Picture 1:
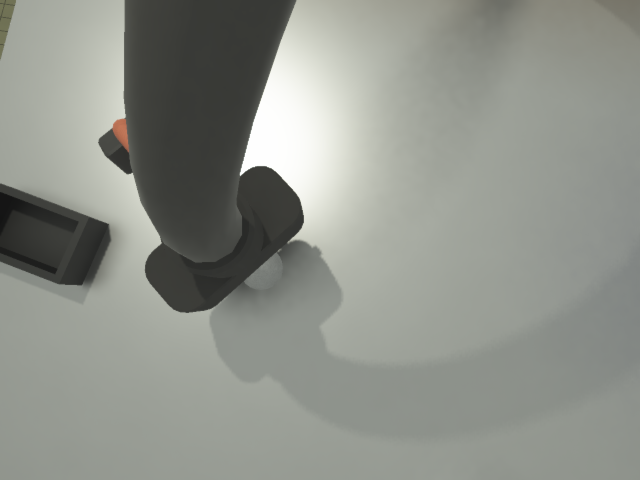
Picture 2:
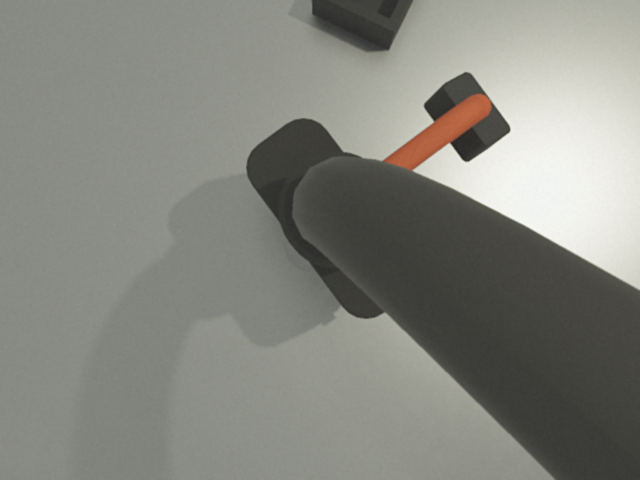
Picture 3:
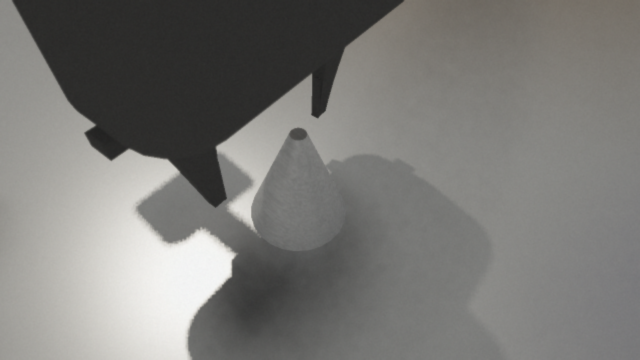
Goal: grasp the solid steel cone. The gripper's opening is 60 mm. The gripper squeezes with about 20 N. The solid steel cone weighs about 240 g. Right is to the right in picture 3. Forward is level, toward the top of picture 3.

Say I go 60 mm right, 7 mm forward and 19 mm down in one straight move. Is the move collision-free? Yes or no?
No
